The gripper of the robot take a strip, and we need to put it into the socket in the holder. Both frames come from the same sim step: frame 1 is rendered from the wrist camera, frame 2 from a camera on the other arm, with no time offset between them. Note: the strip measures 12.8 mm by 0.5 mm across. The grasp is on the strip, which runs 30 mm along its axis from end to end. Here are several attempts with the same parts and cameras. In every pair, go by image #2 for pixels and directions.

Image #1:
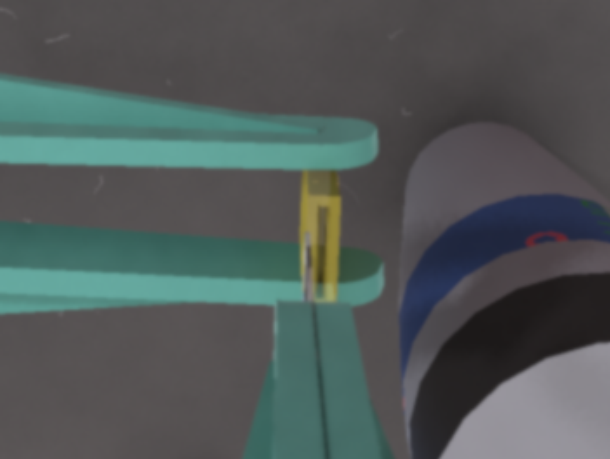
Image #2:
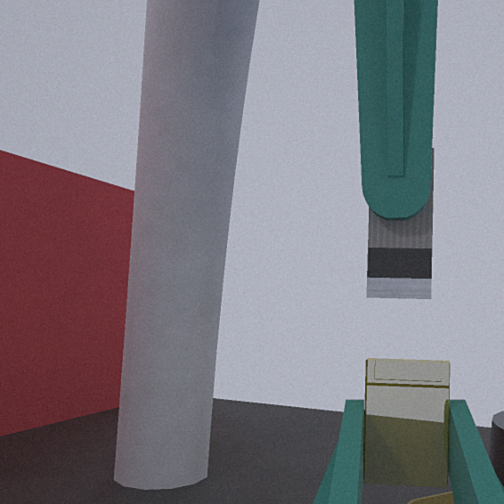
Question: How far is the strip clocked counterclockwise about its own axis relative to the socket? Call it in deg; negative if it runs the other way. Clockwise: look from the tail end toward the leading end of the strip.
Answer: 0
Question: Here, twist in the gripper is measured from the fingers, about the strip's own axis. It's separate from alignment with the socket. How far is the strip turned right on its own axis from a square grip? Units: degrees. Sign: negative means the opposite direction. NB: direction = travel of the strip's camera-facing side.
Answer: 0
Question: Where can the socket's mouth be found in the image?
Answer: (408, 360)
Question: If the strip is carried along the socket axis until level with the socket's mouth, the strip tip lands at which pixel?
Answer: (397, 361)
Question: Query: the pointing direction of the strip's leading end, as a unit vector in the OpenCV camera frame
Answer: [-0.03, 1.00, -0.06]

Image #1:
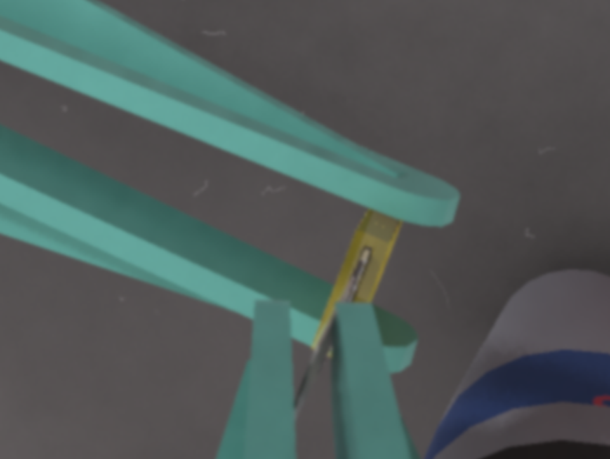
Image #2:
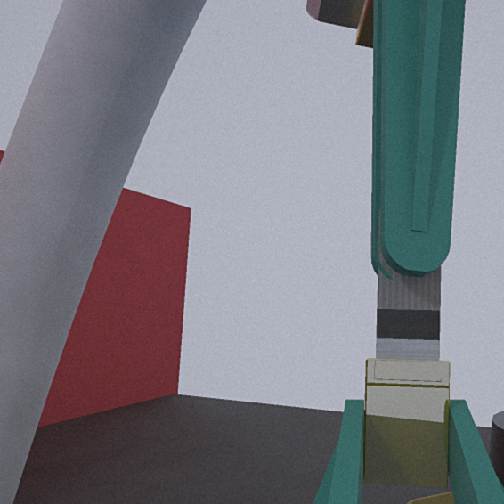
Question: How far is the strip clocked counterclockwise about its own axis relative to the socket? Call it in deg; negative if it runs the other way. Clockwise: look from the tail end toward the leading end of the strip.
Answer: 0
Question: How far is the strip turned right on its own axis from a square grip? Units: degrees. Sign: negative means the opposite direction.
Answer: -18
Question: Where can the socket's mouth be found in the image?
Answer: (408, 360)
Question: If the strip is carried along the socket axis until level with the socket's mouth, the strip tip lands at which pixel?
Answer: (407, 360)
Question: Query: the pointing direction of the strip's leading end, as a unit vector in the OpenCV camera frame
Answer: [-0.02, 1.00, -0.06]

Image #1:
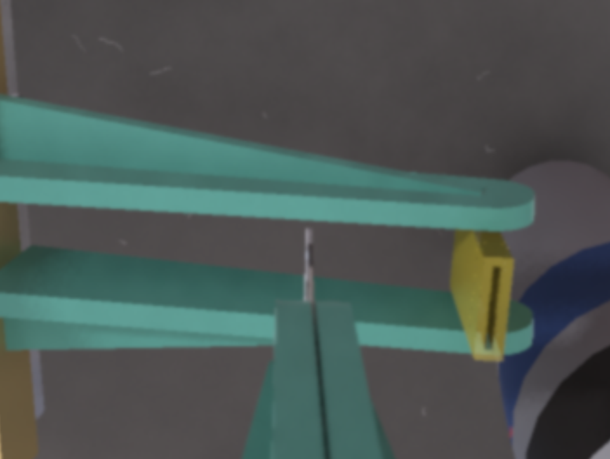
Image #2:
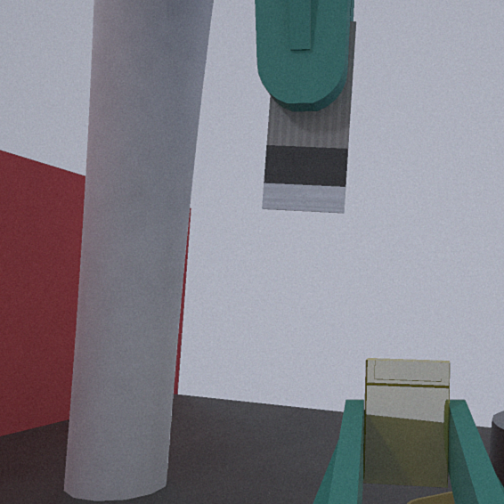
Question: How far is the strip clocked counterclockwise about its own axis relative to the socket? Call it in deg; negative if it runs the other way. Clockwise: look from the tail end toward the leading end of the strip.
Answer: 1
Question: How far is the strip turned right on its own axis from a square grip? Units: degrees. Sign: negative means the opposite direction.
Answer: 0
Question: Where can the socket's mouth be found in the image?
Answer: (408, 360)
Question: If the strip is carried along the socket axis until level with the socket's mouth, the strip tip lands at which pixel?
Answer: (297, 374)
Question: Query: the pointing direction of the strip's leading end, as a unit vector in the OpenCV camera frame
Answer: [-0.06, 1.00, -0.05]

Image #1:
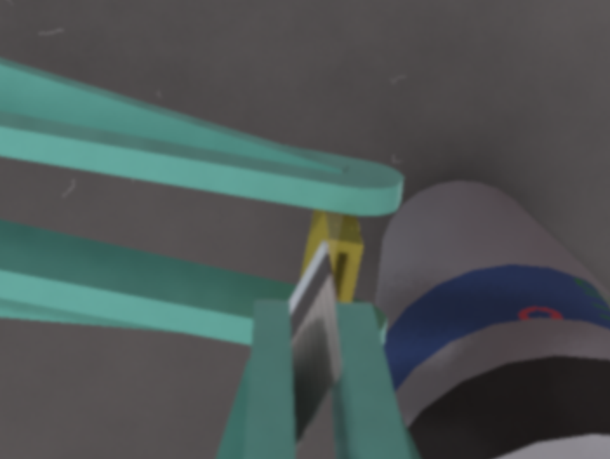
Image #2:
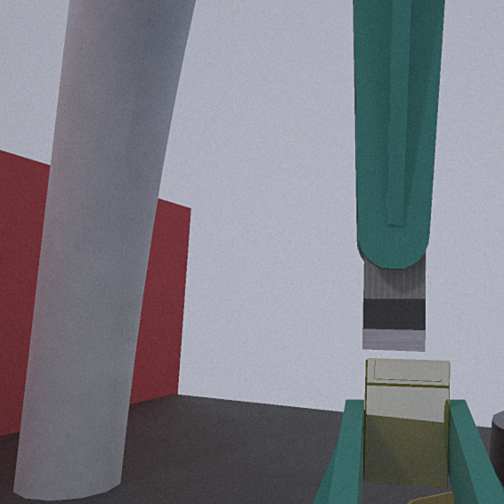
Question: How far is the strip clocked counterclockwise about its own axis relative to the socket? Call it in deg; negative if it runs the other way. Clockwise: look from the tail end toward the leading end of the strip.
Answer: -17
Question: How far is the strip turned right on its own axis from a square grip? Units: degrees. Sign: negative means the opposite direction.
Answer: -26
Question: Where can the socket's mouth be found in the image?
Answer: (408, 360)
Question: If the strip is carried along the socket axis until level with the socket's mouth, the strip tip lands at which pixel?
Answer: (392, 362)
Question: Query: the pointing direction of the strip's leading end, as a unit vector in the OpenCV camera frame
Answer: [-0.02, 1.00, -0.08]

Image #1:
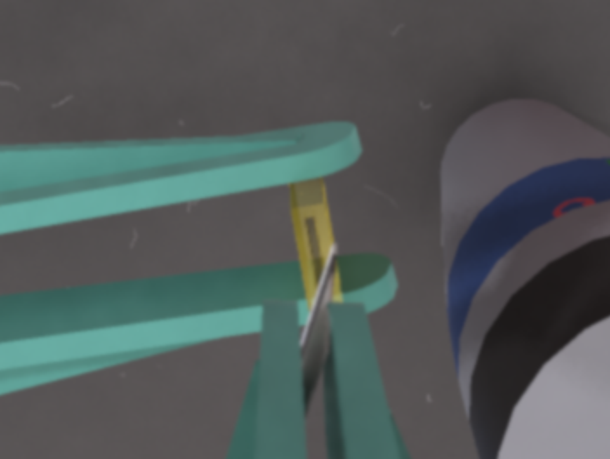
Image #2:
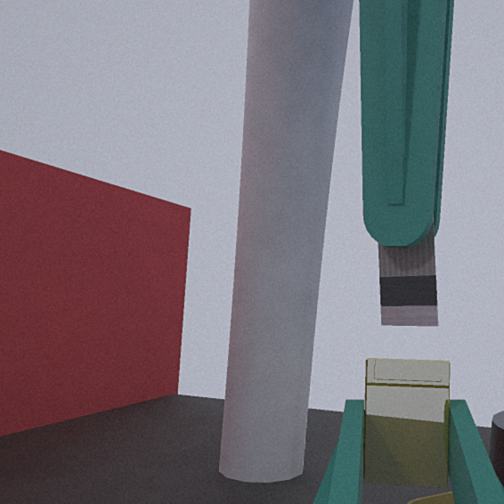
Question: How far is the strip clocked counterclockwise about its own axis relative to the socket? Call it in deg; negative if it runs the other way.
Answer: -27
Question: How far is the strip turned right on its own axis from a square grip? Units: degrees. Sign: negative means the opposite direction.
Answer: -15
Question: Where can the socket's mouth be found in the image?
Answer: (408, 360)
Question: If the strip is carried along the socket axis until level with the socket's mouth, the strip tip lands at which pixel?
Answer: (408, 360)
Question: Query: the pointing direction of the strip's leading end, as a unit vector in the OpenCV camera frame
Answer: [0.05, 1.00, 0.01]

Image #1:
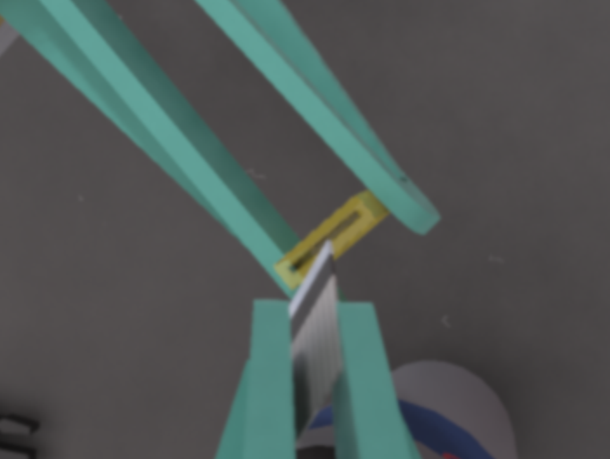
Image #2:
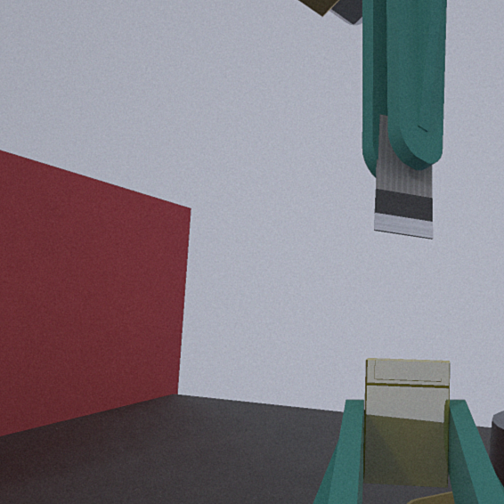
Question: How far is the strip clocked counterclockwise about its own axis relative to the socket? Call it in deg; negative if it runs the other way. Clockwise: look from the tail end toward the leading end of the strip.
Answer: 19
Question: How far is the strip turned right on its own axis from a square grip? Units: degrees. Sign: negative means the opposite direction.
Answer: -27
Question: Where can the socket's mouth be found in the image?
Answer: (408, 360)
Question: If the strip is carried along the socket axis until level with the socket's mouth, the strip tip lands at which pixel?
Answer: (400, 358)
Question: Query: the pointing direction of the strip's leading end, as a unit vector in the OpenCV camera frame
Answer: [-0.03, 0.91, -0.42]
